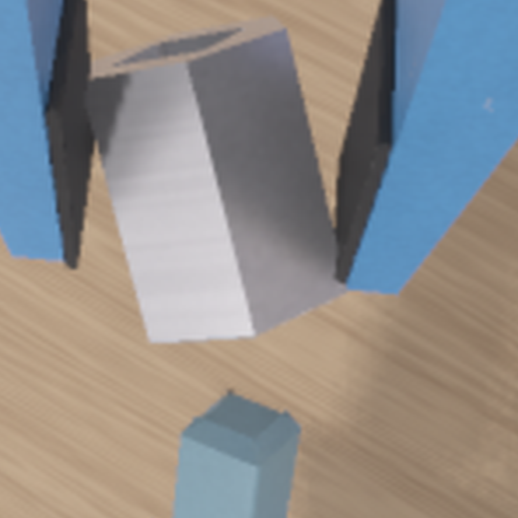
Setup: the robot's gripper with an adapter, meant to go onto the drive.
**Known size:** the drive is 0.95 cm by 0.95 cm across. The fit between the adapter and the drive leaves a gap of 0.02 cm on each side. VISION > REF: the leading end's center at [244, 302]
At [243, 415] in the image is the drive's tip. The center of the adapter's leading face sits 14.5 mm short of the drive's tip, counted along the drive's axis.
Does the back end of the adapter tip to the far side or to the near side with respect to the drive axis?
Far side

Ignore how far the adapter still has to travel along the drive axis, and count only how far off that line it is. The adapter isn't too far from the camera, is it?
No, it isn't.

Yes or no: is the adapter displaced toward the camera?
Yes

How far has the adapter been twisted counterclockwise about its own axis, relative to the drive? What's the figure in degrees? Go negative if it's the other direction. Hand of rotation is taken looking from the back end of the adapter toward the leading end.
6

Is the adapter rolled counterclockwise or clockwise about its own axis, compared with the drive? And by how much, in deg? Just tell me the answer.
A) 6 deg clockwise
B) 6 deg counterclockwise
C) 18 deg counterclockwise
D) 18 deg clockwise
B
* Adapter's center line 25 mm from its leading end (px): [180, 49]
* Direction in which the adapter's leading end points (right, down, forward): [0.25, 0.93, 0.28]
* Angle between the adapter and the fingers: 53 deg
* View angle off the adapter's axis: 72 deg
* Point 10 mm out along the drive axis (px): [253, 332]
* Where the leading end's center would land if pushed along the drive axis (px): [229, 427]
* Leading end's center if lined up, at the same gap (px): [258, 292]
